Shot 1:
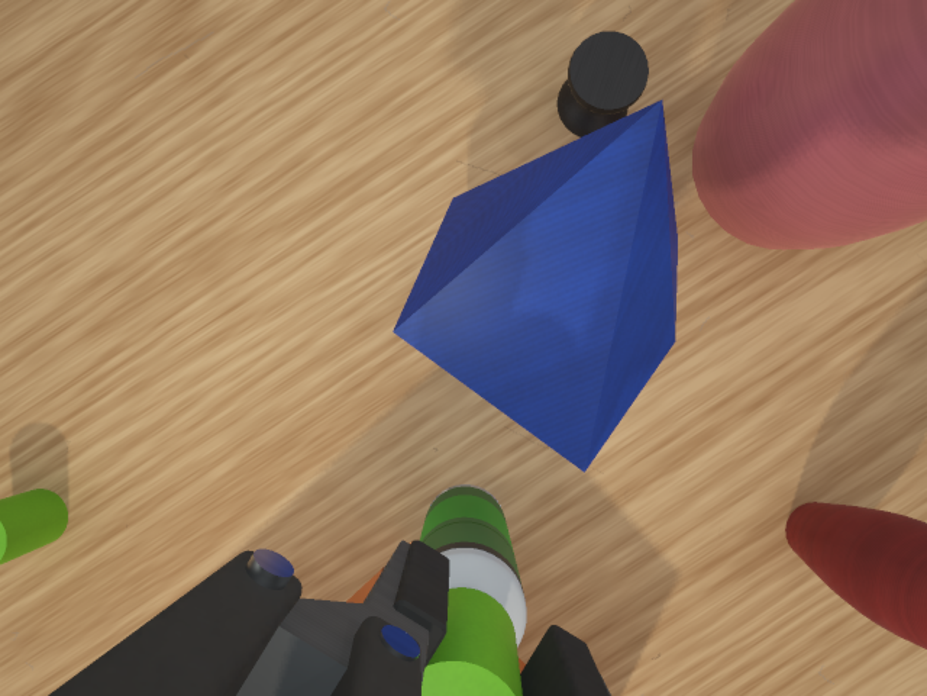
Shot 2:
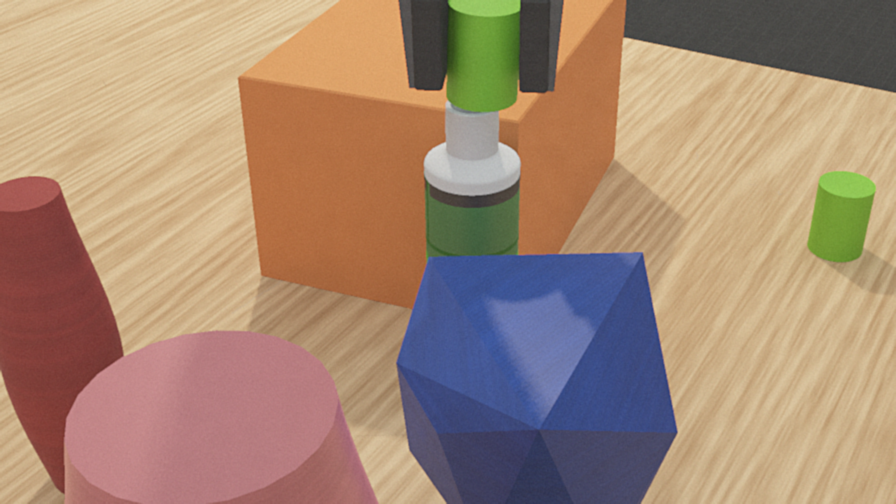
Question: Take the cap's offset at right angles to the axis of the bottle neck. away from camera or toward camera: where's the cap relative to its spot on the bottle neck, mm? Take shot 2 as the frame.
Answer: toward camera, 4 mm

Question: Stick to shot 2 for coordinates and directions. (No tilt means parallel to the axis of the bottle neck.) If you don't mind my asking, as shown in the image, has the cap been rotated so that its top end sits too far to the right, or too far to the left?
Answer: Its top end sits 2.1° too far to the right.

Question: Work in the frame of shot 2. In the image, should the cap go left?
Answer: Yes

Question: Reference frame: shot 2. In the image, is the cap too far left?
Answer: No

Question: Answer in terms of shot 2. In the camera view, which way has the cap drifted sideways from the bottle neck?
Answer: To the right
